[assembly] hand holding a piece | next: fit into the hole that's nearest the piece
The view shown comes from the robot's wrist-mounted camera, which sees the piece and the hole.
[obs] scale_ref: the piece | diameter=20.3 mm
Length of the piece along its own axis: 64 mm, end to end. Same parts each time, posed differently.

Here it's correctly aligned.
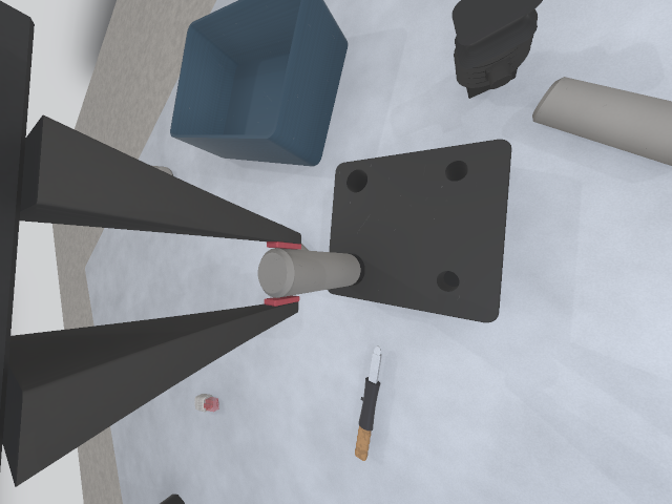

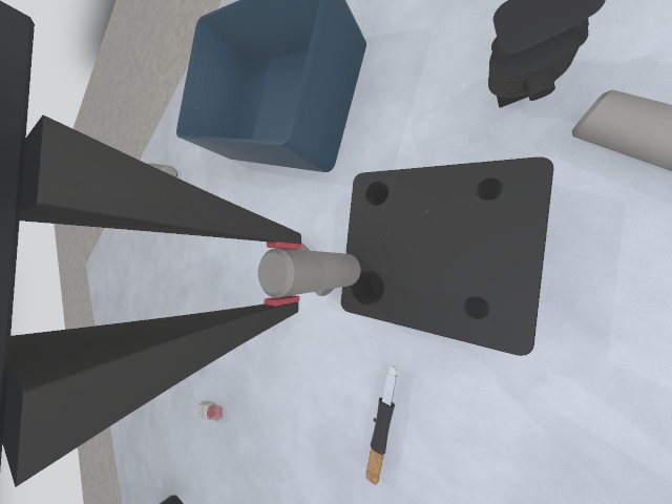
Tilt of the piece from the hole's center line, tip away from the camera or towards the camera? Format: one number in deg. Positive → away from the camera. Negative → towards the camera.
0.0
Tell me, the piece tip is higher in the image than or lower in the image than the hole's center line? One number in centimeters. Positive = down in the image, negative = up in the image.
-1.23

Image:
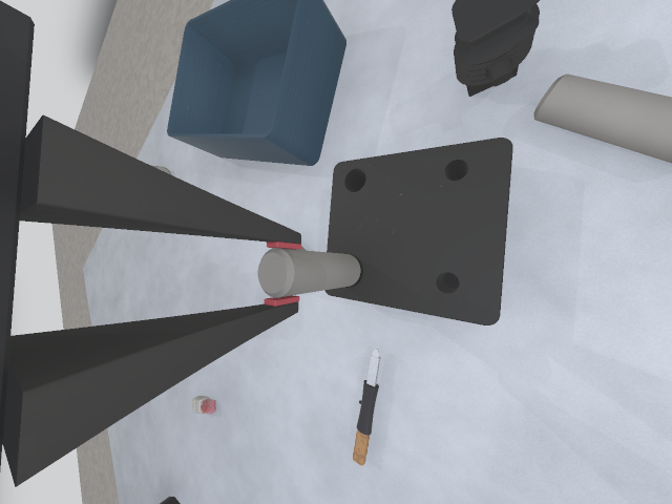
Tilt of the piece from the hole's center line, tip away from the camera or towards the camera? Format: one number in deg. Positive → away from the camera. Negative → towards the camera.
0.0
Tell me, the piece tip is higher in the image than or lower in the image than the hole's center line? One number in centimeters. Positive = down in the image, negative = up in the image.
-0.03

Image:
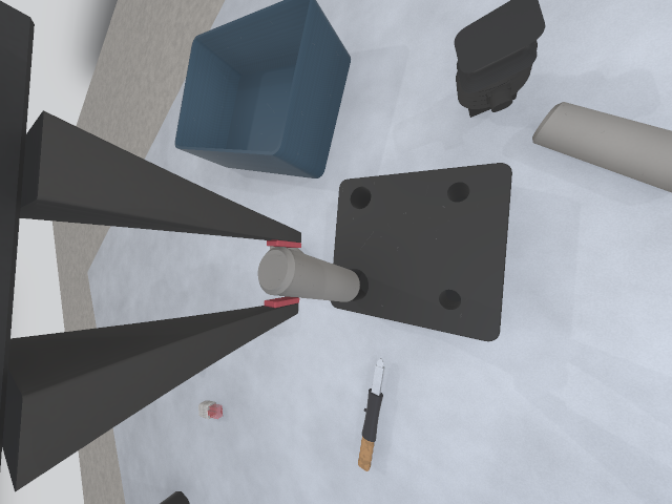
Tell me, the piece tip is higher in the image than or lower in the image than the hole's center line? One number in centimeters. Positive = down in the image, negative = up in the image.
-0.01

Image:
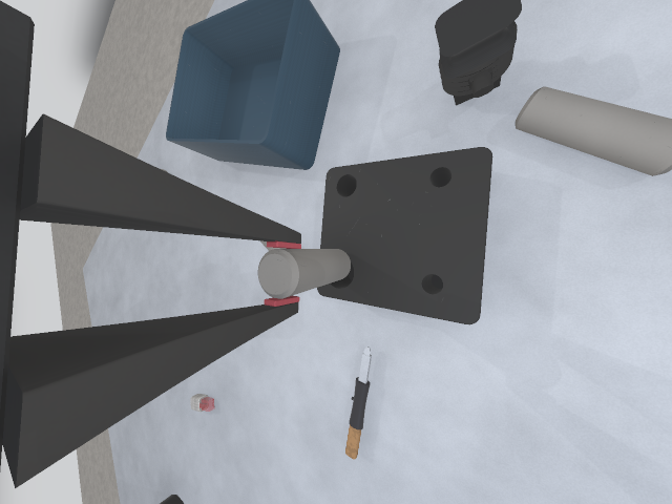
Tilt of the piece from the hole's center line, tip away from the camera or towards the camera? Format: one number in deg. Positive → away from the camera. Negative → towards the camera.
+7.6
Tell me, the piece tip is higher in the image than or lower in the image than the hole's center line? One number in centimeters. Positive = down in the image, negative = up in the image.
-0.52
